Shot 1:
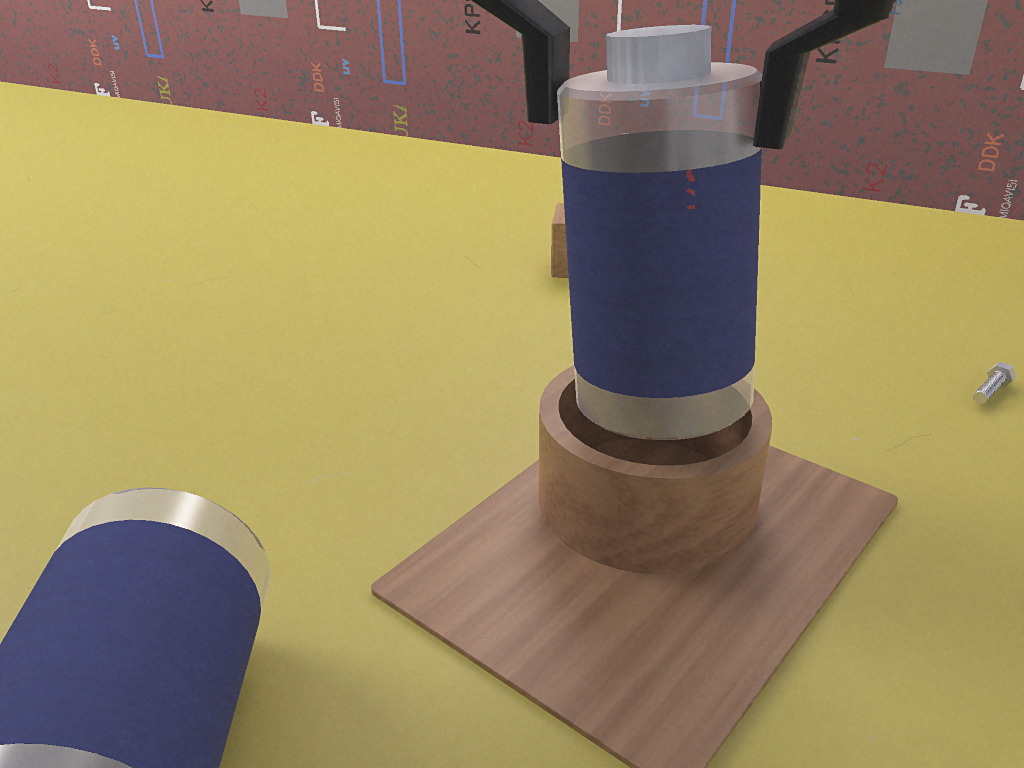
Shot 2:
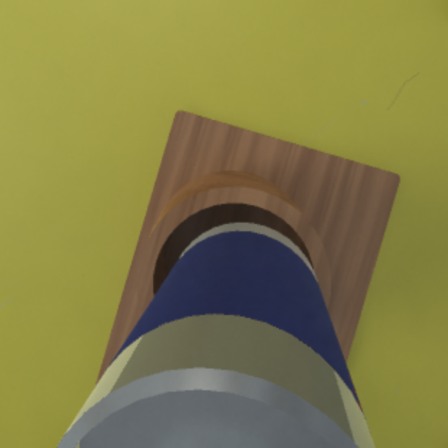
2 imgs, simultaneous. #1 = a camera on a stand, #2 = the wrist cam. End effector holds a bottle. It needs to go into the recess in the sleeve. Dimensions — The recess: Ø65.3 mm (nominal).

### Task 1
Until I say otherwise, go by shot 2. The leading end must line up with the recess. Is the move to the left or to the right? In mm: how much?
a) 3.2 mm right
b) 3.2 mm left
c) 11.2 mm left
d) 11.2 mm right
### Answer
b
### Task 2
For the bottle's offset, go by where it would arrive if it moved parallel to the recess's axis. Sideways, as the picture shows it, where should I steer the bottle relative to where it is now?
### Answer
Further left
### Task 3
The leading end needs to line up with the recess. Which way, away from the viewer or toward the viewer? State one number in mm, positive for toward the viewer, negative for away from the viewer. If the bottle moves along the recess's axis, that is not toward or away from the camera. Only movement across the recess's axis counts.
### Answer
3.0
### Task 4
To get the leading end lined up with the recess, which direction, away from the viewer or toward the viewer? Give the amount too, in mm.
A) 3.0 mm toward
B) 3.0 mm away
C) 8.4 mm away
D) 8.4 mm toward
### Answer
A
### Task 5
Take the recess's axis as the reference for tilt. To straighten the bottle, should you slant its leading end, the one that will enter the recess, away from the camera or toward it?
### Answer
toward
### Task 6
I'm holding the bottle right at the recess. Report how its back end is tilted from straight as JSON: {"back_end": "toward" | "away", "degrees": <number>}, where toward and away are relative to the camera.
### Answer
{"back_end": "toward", "degrees": 4}
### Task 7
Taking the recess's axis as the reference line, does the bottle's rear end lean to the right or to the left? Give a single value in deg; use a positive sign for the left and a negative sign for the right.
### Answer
6
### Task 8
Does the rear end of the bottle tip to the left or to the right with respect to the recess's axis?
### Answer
left
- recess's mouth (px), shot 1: (654, 408)
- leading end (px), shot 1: (663, 400)
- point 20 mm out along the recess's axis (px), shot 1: (658, 357)
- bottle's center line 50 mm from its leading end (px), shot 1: (661, 256)
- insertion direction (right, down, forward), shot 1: [0.01, 0.85, 0.52]
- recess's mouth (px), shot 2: (234, 284)
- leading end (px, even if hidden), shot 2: (243, 297)
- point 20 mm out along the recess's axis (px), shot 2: (236, 308)
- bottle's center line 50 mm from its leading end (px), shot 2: (234, 371)
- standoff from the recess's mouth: 5.7 mm
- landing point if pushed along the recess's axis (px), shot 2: (242, 290)
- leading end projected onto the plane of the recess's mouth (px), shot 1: (662, 414)
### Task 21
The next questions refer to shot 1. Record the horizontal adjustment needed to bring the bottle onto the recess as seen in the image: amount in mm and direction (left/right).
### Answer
2.9 mm left
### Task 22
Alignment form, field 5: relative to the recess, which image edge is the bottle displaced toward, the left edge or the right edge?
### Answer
Right edge
